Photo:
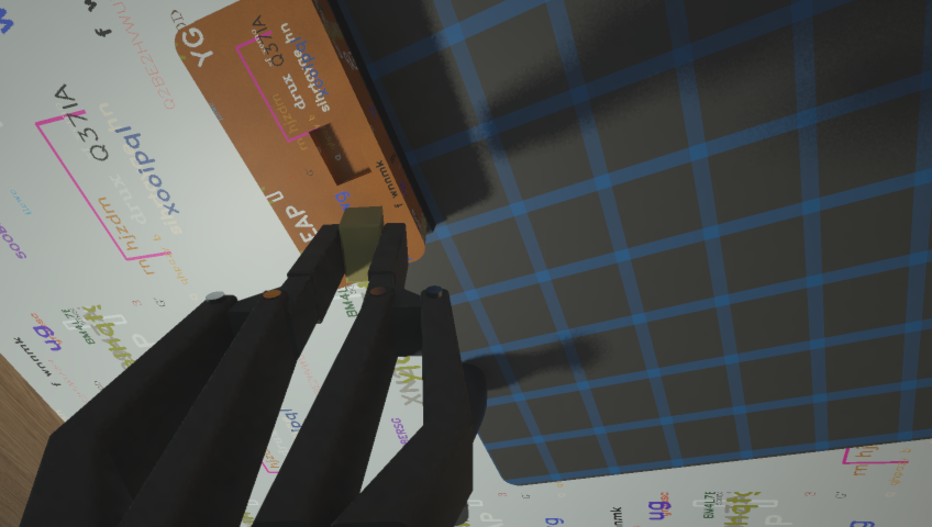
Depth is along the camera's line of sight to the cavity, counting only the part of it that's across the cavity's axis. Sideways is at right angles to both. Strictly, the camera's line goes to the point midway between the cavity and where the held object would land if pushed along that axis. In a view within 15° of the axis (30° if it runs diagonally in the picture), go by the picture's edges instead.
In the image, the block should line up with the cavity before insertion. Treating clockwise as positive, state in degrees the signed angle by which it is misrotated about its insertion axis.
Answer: +20°
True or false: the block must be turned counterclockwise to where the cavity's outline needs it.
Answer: True
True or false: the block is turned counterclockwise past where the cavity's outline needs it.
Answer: False
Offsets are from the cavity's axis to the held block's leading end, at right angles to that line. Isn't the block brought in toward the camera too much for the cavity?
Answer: No
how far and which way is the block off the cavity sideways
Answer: 27.0 mm right
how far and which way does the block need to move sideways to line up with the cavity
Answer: 27.0 mm left
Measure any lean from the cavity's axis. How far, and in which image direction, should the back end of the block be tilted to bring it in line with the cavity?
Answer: 3° to the left
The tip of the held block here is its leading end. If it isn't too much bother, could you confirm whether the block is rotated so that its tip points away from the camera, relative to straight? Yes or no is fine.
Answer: Yes
